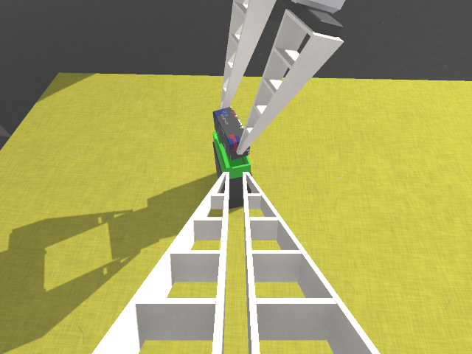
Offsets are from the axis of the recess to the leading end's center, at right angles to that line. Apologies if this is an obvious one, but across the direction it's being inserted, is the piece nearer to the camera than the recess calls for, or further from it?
nearer
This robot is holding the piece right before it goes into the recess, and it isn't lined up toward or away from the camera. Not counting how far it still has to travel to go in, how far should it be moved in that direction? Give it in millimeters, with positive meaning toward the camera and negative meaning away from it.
-3.8 mm
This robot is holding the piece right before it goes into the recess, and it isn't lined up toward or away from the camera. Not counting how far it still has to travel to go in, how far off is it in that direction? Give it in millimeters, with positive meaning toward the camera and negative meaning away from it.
+3.8 mm
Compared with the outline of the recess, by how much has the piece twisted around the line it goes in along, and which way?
Anticlockwise, 7°.
